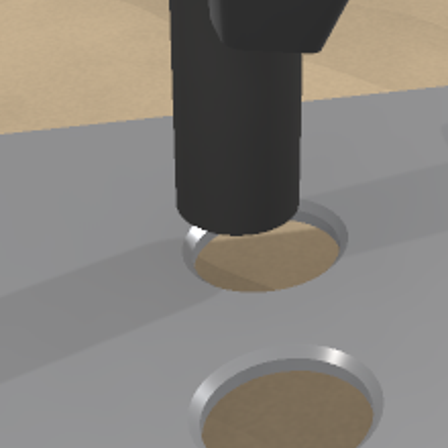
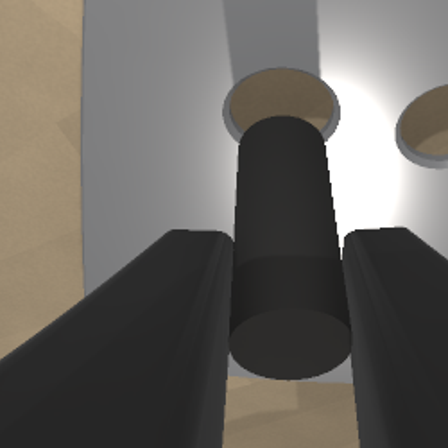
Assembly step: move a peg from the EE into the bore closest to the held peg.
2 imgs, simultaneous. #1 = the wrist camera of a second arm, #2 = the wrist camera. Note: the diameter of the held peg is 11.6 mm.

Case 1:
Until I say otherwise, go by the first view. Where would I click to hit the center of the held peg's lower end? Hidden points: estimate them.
(238, 201)
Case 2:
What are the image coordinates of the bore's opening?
(265, 242)
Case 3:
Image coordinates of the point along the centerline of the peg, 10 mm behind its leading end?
(237, 109)
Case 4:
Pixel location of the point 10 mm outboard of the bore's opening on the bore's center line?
(255, 155)
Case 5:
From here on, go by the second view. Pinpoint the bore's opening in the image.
(281, 114)
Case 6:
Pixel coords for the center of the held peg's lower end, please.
(282, 151)
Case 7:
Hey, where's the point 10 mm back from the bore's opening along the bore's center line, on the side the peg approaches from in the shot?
(281, 162)
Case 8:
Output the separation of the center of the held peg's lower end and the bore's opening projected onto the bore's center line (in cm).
0.53 cm
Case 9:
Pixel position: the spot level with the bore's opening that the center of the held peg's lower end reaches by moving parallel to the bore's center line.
(282, 126)
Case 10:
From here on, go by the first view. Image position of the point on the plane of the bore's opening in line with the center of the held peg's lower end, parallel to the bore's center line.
(243, 246)
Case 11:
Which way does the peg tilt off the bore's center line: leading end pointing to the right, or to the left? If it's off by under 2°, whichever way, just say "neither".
left
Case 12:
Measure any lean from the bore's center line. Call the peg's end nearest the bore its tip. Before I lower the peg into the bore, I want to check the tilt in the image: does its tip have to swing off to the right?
Yes
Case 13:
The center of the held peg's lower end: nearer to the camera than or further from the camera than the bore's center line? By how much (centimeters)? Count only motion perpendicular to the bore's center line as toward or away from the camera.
nearer, 0.04 cm
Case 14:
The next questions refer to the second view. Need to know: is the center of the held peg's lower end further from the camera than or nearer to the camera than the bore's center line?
further
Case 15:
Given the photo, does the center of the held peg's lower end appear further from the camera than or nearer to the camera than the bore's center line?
further
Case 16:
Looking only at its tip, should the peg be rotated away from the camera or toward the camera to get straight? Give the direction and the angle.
Toward the camera, 6°
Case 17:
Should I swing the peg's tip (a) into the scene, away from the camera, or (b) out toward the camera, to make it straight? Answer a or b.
b
